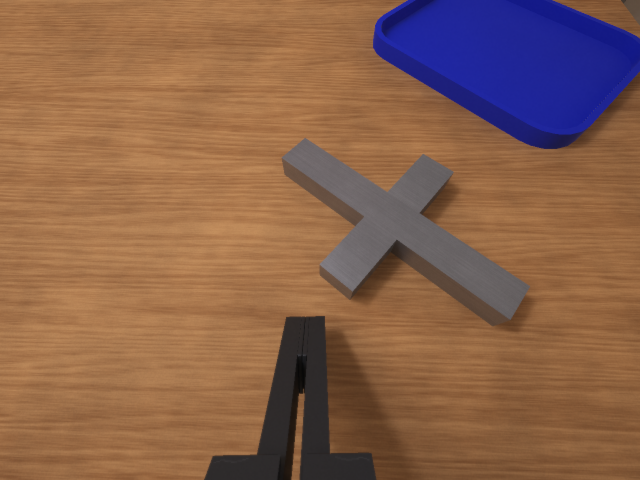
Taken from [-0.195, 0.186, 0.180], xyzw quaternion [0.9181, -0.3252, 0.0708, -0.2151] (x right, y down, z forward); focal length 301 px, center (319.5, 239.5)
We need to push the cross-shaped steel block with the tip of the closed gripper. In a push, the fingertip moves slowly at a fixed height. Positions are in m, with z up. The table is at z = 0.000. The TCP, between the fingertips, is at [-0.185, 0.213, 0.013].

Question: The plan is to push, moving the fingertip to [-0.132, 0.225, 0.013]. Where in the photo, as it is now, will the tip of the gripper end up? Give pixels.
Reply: [363, 258]

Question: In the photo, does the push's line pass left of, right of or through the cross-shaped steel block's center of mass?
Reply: Through it

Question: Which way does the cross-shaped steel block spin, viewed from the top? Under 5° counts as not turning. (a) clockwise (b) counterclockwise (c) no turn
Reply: c

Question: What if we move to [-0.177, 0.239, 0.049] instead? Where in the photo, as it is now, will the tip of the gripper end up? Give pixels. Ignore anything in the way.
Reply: [281, 262]

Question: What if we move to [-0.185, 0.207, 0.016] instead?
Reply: [311, 339]
